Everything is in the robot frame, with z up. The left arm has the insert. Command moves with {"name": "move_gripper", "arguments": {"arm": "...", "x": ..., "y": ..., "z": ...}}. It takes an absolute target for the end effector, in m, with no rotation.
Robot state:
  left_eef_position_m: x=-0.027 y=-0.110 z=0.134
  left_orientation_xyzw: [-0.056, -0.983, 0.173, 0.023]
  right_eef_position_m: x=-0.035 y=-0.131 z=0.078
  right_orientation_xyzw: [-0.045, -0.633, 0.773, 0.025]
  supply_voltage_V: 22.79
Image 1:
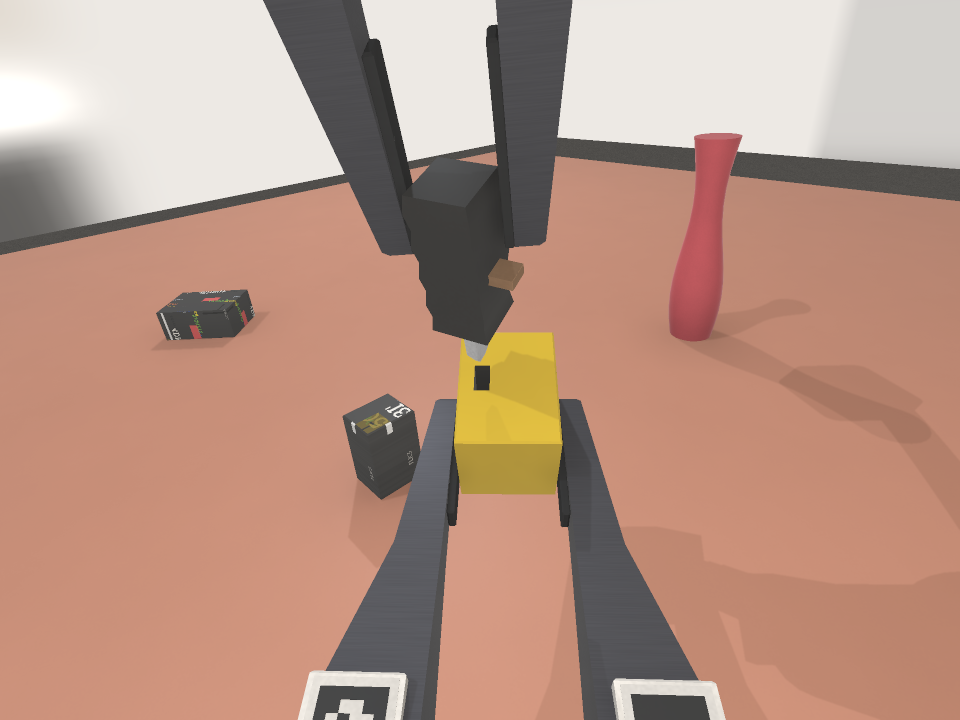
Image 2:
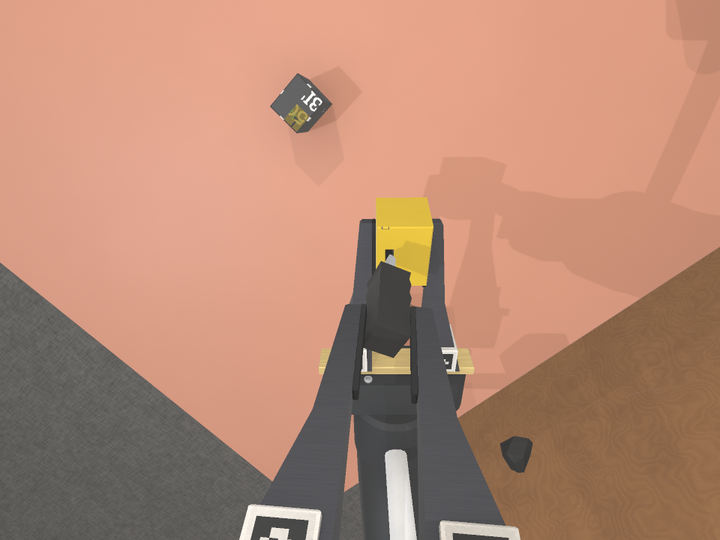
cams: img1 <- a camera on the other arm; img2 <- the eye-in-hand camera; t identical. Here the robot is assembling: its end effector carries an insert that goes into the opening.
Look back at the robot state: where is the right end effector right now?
x=-0.035 y=-0.131 z=0.078

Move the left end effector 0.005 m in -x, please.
{"name": "move_gripper", "arguments": {"arm": "left", "x": -0.032, "y": -0.110, "z": 0.134}}
